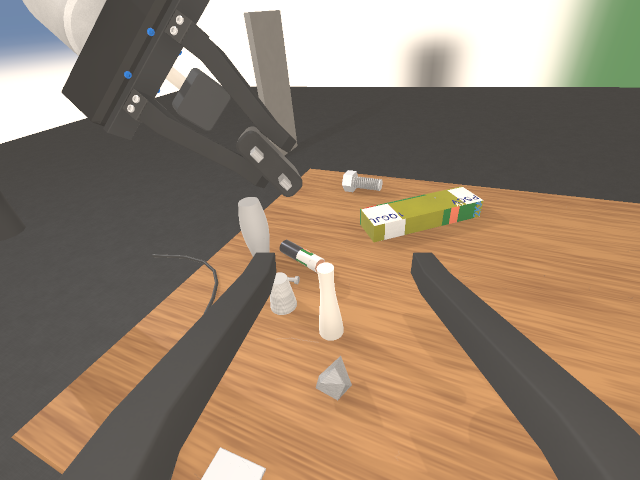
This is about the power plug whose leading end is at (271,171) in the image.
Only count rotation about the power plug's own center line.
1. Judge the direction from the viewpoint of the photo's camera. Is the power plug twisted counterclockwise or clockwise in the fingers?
clockwise

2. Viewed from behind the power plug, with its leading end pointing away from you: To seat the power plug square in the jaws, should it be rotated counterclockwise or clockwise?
clockwise

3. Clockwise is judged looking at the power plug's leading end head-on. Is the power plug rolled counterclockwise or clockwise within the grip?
clockwise
